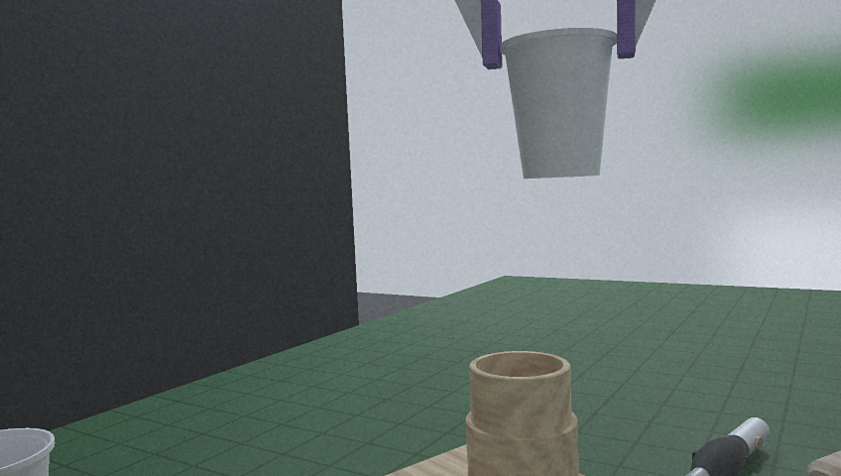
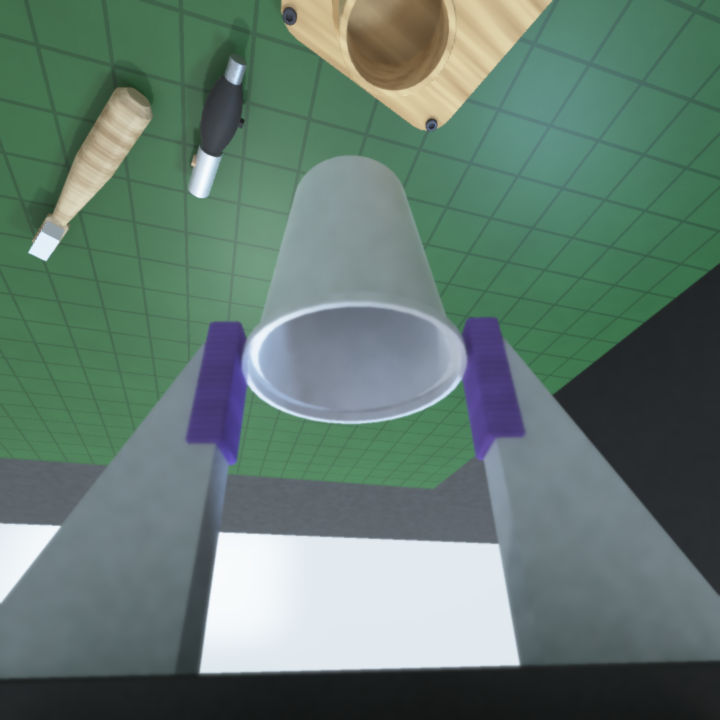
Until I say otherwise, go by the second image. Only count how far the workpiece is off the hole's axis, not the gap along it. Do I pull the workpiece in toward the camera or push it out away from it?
Pull it in toward the camera, 9 mm.
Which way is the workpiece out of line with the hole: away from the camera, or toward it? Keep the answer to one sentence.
It is out of line away from the camera.
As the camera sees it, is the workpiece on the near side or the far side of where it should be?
the far side
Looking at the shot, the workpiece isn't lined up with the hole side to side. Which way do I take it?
Right
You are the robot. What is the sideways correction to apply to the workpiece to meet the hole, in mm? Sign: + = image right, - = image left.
+17 mm
